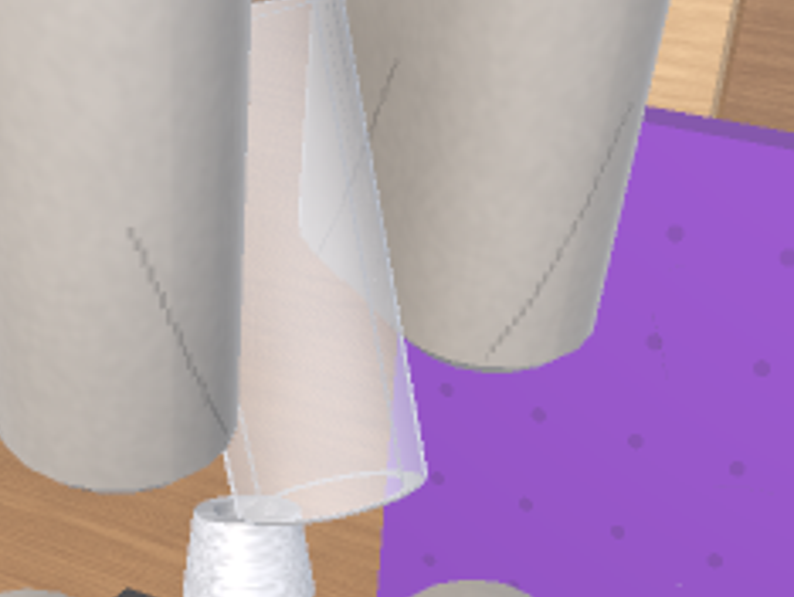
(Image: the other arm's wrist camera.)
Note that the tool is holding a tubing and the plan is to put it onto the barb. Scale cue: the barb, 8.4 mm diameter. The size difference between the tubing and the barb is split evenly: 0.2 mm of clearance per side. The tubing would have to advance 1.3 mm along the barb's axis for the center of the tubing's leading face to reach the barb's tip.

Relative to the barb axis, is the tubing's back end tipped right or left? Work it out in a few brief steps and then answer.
Leading end at (332, 497)
20 mm back along its center line: (261, 146)
If it were straight, that would be at (332, 138)
The difference has a component of 71.3 px left
At about 18.23 px/mm, that's 71.3 / 18.23 = 3.9 mm
Its back end leans asin(3.9 / 20) = 11° that way, so its leading end points right
Answer: Left
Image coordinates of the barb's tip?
(246, 509)
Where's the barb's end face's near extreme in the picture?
(245, 524)
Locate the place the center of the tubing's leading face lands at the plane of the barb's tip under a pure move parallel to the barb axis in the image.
(332, 517)
